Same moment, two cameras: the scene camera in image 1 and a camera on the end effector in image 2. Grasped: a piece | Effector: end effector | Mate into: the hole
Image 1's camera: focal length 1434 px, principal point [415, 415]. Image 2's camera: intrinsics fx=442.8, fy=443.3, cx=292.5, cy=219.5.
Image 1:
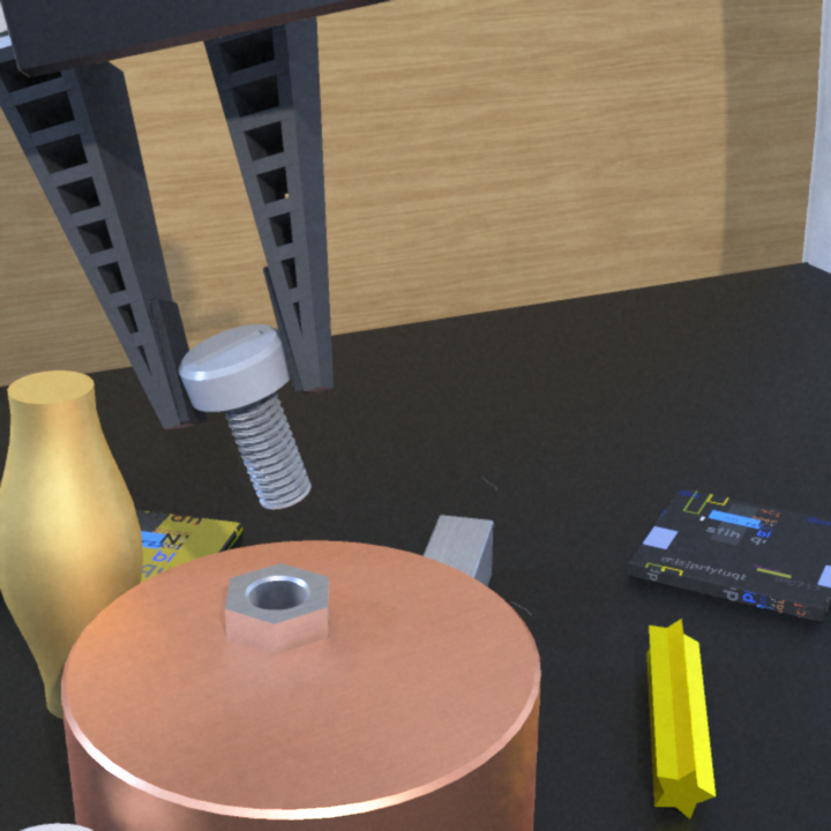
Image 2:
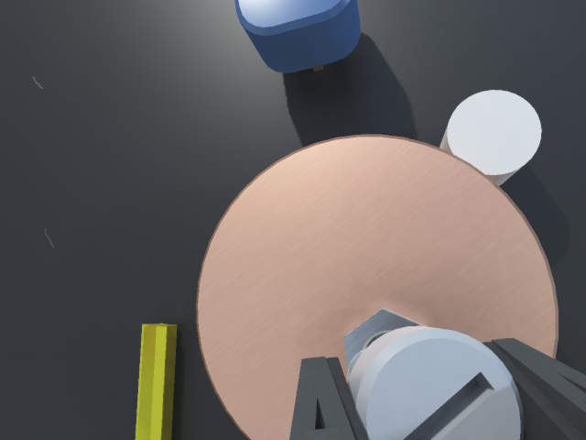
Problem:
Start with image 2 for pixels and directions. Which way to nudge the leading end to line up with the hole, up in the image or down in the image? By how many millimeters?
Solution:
down, 0.8 mm

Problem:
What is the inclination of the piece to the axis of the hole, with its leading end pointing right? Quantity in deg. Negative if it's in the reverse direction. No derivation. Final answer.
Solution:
-16

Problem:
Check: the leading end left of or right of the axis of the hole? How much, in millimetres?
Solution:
left, 2.9 mm

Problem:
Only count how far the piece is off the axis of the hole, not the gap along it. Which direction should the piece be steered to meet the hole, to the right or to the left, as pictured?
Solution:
It should be steered to the right.

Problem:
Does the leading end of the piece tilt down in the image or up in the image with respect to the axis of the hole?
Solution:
down

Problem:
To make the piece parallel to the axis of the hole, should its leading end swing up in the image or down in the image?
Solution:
up

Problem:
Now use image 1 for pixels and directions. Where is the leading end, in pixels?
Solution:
[286, 495]

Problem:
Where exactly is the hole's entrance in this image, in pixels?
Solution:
[277, 592]

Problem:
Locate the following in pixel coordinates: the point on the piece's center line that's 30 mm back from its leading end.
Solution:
[239, 374]

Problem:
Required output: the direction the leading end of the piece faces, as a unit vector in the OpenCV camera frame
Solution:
[0.28, 0.86, 0.43]

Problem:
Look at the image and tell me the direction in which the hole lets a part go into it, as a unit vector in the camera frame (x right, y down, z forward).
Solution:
[0.00, 0.91, 0.42]

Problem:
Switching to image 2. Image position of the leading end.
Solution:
[374, 375]

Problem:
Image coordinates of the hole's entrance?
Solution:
[389, 358]

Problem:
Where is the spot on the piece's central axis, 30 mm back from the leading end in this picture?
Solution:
[426, 408]

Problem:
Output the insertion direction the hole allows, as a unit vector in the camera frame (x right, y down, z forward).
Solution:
[0.22, 0.12, 0.97]

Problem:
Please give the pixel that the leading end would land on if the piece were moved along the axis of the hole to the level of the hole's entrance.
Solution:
[378, 354]

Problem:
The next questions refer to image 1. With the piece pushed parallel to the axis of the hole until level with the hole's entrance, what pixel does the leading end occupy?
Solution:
[289, 595]
